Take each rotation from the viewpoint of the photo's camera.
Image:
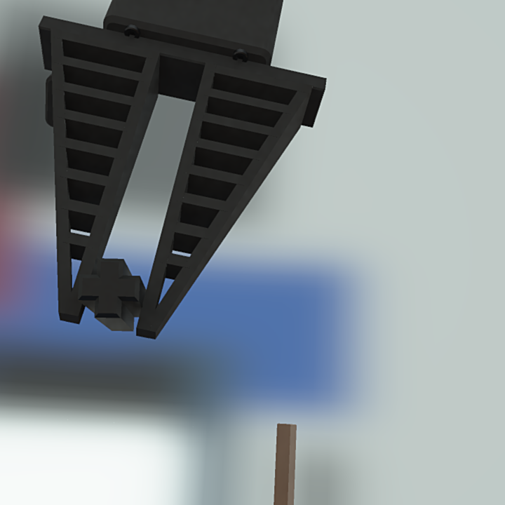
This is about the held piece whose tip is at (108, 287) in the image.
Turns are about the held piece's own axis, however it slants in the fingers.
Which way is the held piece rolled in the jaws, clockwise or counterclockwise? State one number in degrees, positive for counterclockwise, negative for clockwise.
10
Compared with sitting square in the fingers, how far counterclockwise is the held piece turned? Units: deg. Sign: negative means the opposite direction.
10
